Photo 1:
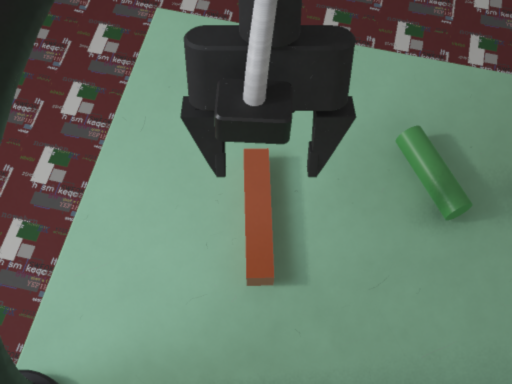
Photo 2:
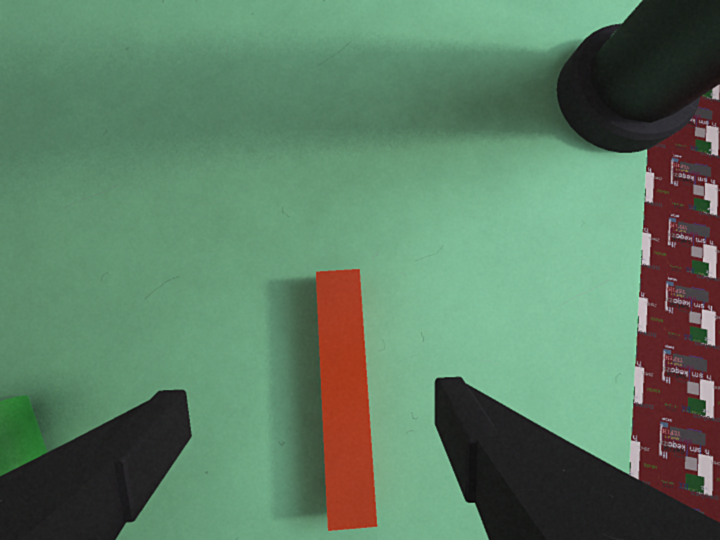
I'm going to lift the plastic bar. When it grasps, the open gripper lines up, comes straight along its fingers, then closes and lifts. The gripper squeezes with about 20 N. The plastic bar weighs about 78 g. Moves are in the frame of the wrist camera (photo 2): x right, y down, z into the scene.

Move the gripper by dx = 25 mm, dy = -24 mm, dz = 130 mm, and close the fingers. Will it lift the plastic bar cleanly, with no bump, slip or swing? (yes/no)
no
